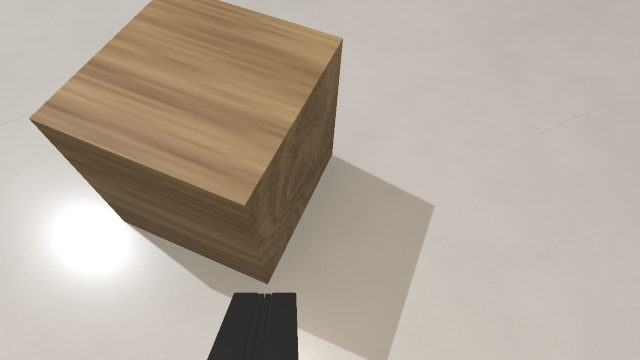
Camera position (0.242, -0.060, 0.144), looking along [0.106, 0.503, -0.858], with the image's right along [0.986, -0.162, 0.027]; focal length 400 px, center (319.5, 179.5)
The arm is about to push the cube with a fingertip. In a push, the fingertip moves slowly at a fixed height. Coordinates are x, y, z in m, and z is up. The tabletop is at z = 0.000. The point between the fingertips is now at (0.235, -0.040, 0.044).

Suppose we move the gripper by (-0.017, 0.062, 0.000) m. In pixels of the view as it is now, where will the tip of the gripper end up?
(193, 128)

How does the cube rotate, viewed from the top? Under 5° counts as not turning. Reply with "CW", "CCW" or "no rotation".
no rotation

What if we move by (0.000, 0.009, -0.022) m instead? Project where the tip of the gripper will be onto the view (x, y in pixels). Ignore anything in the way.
(269, 309)

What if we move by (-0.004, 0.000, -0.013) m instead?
(255, 338)

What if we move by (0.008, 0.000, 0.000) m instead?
(299, 320)

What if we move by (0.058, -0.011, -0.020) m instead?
(481, 346)
